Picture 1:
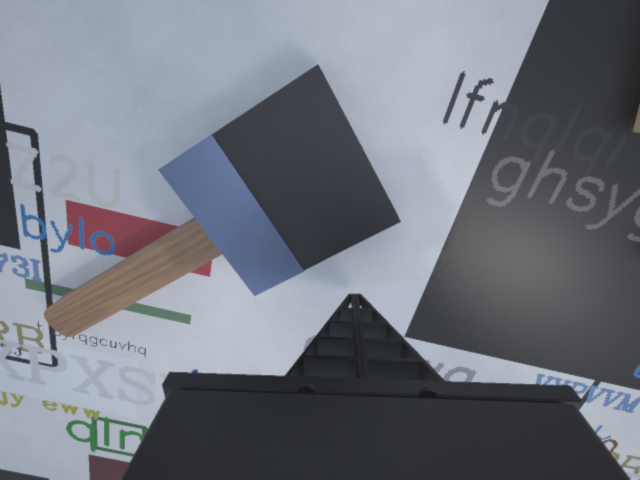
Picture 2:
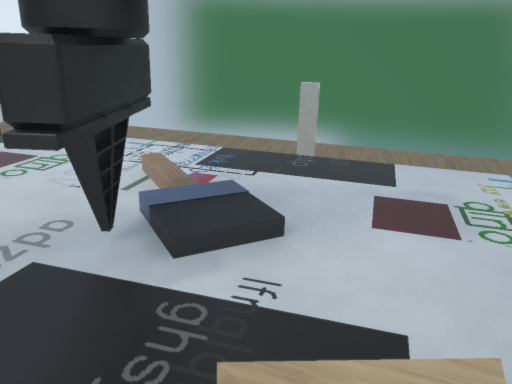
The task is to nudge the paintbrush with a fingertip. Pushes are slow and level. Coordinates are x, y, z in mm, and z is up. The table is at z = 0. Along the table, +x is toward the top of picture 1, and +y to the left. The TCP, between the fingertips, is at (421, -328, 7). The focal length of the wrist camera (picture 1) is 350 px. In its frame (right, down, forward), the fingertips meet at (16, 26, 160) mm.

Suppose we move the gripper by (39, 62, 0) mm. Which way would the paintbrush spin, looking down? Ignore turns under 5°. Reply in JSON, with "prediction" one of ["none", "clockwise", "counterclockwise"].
{"prediction": "none"}

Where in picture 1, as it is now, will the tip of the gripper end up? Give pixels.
(210, 214)

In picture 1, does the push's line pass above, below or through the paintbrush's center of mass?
Through it
